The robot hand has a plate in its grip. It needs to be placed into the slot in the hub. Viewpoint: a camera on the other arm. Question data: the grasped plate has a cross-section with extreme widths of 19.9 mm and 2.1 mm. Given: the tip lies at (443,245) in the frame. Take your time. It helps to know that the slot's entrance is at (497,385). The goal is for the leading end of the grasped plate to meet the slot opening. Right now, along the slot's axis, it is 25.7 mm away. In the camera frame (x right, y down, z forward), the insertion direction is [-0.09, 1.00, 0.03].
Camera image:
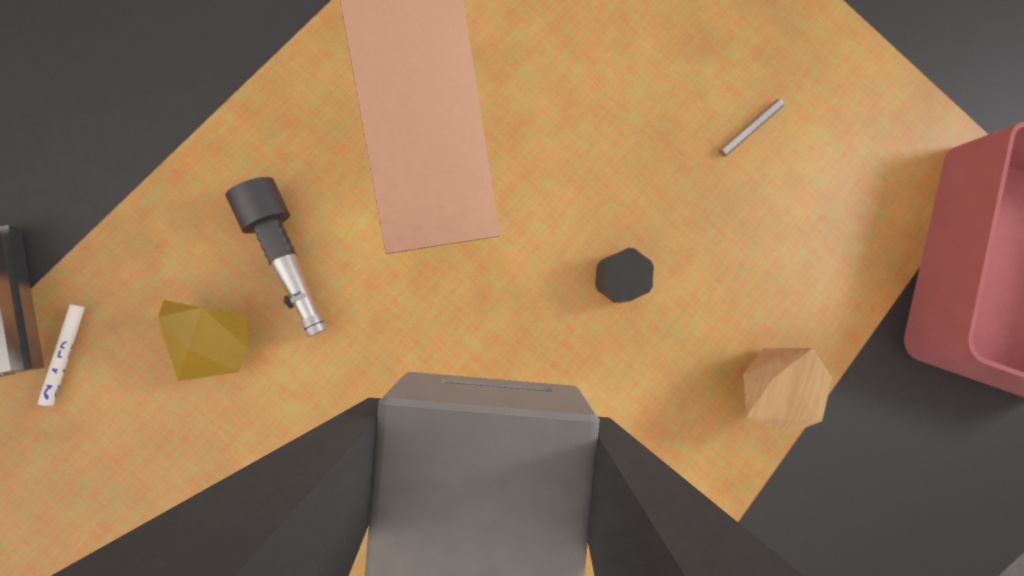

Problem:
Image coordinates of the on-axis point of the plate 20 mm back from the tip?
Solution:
(424,128)
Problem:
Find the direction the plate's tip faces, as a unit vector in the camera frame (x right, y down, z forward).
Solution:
[0.15, 0.98, 0.09]
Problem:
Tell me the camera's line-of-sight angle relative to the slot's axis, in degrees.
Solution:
78
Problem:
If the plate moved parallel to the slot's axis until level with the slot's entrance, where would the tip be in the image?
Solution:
(431,392)
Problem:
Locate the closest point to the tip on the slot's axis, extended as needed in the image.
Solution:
(508,253)
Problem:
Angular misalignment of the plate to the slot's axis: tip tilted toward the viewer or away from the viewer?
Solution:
away
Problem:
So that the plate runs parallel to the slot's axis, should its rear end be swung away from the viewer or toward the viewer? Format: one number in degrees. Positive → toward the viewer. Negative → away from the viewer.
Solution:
-3
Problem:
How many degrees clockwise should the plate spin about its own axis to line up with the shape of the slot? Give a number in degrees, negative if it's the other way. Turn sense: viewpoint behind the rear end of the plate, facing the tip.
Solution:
14
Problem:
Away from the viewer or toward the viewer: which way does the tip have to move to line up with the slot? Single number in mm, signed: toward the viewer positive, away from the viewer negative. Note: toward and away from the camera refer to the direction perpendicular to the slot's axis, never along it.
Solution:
-10
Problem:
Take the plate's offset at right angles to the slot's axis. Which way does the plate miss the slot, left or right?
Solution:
left
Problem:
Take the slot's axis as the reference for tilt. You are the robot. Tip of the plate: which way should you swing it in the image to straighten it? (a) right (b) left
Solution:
b
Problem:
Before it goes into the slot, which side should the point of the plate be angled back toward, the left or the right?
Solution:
It should be angled back toward the left.
